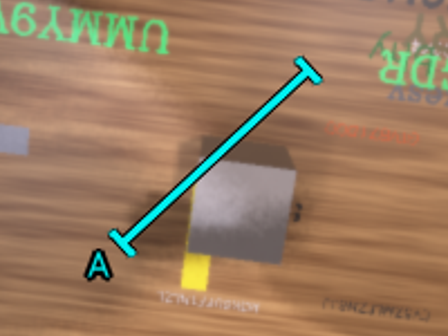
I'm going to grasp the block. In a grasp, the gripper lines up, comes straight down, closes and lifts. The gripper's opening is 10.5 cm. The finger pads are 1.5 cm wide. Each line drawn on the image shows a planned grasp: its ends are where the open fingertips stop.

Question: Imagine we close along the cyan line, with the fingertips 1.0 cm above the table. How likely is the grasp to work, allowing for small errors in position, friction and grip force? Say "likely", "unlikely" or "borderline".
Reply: unlikely
